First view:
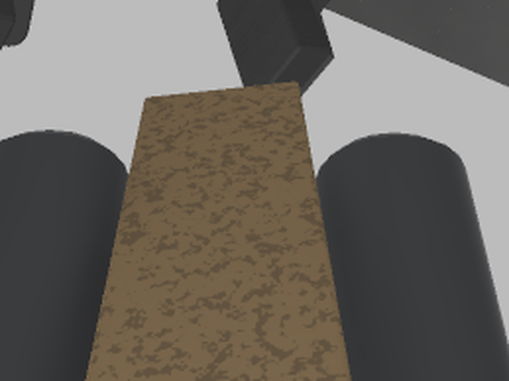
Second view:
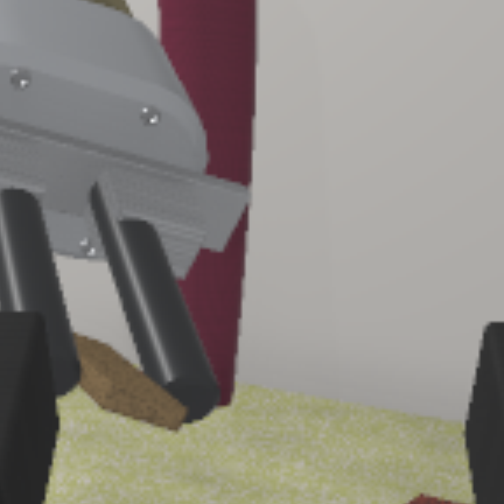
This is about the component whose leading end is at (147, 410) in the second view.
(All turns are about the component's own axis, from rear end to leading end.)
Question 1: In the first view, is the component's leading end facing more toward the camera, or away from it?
Away

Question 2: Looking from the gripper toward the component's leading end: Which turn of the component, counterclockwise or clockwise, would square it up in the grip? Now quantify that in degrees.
Clockwise, 7°
